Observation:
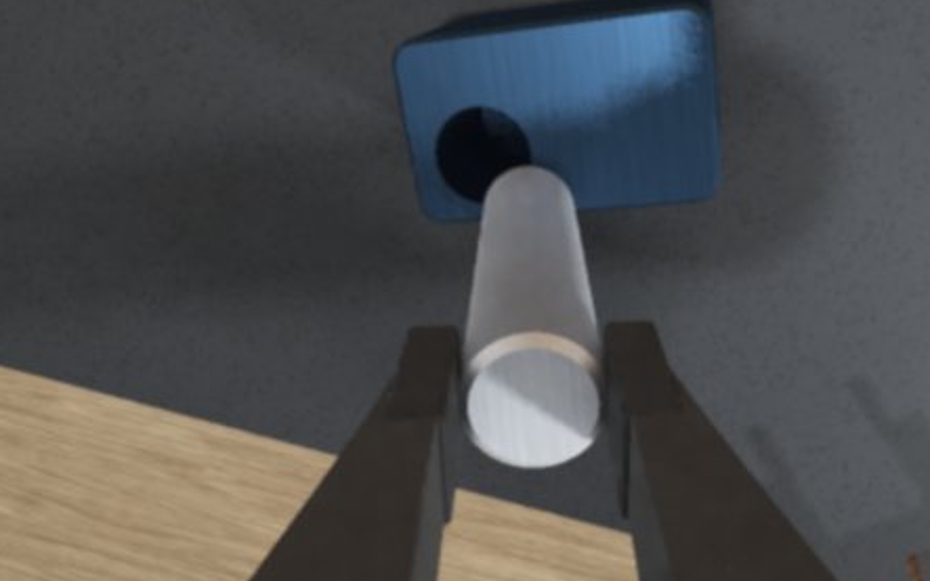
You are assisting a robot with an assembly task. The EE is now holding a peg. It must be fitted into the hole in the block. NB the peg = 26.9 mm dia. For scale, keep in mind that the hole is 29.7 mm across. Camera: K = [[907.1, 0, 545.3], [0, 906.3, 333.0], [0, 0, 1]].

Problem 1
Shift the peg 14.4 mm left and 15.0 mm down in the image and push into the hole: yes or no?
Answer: No. That move goes the wrong way. Swing the peg's tail end 11° left, pivoting on its leading end. Shift the peg 14.4 mm left and 15.0 mm up in the image. Then guide it straight in.
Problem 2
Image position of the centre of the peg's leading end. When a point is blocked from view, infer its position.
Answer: (528, 209)
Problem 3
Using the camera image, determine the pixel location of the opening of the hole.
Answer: (482, 156)
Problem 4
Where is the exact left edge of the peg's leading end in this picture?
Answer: (490, 209)
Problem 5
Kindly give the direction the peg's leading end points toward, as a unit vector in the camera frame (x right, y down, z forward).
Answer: [-0.02, -0.40, 0.92]
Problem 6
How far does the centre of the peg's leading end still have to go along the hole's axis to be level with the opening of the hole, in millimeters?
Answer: 2.4 mm
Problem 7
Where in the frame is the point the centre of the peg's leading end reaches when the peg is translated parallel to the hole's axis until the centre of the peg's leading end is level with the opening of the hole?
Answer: (530, 206)
